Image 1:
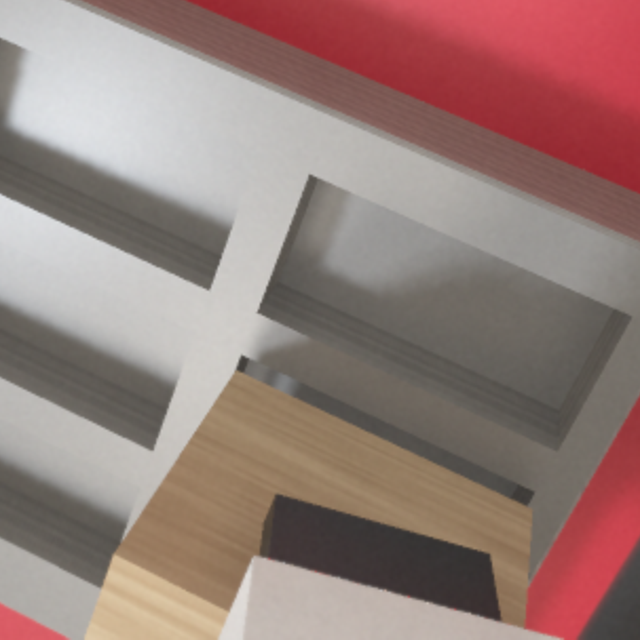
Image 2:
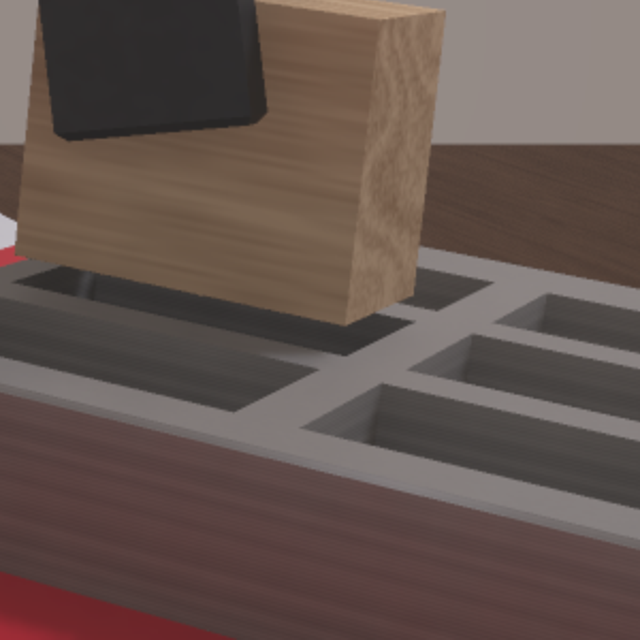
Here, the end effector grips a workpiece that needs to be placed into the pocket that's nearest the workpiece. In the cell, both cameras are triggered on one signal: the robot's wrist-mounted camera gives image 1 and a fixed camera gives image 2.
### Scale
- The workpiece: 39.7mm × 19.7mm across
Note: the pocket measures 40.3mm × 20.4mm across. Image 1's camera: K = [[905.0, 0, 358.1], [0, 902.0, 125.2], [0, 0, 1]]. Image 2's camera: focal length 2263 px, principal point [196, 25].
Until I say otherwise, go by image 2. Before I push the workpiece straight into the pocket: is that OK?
Yes. It's lined up and straight, so push it straight in.

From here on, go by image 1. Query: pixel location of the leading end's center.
[354, 497]

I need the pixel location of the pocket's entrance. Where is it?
[357, 482]

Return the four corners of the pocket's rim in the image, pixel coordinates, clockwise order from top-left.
[241, 354], [535, 492], [471, 606], [196, 472]

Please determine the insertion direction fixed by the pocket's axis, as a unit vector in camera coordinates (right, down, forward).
[0.22, -0.27, 0.94]

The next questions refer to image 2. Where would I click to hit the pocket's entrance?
[213, 302]

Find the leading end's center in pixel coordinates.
[213, 275]

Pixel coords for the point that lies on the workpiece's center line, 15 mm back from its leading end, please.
[228, 141]

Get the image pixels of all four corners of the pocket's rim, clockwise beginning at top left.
[9, 282], [98, 254], [416, 321], [346, 356]

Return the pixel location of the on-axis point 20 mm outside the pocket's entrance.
[231, 124]

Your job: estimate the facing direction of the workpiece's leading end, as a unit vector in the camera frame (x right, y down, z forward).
[-0.10, 0.99, 0.11]

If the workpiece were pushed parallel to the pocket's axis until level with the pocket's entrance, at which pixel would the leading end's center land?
[211, 301]

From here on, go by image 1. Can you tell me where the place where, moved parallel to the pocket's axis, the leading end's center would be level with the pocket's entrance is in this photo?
[359, 481]
